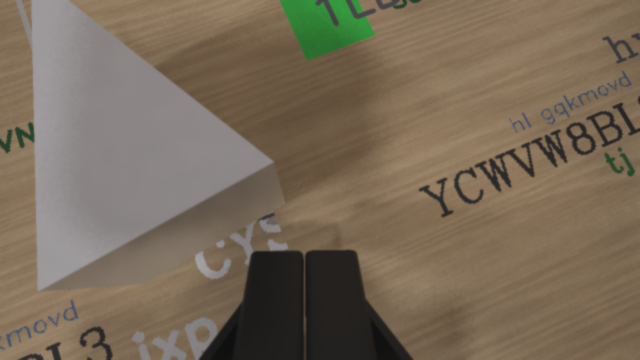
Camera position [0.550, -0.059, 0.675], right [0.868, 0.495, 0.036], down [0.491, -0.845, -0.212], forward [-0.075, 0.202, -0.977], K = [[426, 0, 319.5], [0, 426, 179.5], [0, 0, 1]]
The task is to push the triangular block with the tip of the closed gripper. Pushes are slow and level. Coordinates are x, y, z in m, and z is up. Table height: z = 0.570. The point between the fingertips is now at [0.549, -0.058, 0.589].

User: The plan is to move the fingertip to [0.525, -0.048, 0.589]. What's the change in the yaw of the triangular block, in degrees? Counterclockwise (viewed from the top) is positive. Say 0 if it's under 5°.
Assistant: 17
